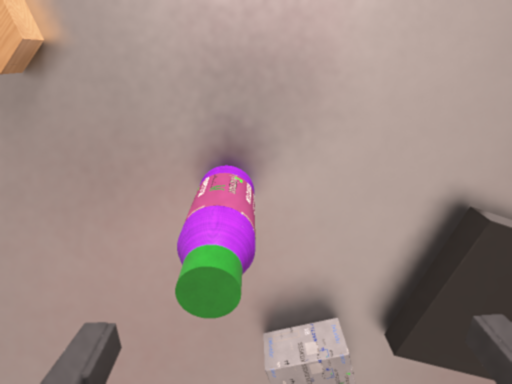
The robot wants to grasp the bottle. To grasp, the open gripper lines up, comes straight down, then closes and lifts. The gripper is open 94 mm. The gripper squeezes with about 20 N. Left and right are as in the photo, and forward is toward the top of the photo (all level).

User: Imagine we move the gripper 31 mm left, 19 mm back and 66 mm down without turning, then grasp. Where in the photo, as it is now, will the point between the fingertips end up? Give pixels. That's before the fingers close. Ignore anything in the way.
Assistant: (211, 251)

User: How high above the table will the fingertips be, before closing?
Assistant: 86 mm

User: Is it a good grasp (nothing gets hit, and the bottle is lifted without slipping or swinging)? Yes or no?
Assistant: Yes

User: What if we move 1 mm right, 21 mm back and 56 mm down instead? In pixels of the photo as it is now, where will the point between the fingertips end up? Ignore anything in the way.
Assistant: (280, 268)

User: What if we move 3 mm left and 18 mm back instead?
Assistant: (280, 378)

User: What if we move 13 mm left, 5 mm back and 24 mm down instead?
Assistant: (245, 286)

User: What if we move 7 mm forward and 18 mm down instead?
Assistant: (288, 268)

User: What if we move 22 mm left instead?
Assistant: (213, 332)

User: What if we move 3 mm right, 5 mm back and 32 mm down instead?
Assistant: (290, 270)

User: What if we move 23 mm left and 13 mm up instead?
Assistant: (199, 377)
